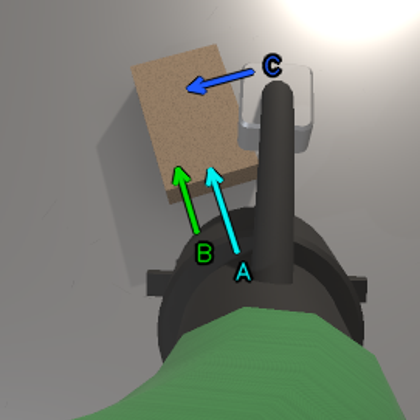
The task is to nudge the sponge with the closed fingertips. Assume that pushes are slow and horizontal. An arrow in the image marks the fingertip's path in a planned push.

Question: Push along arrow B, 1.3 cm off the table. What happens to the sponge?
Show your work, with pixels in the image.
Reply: The push goes from (196, 231) to (178, 169).
In the image, it goes mostly up.
The center of mass is at (193, 122).
The push's line passes left of the center of mass.
Pushing up, left of the center of mass, turns it clockwise.
Answer: It slides, and turns clockwise by about 10° (seen from above).
